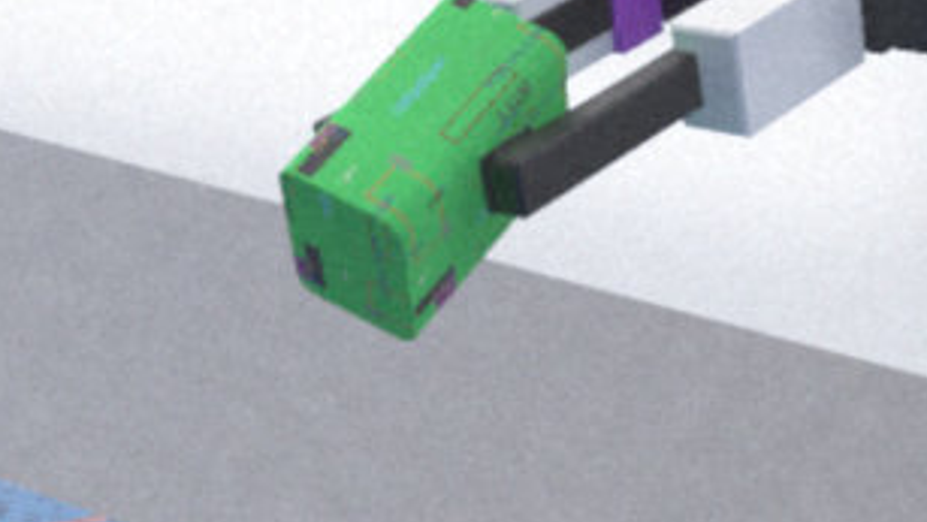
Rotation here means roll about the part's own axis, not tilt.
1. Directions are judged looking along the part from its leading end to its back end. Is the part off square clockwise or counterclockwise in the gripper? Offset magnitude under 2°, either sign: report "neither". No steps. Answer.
clockwise
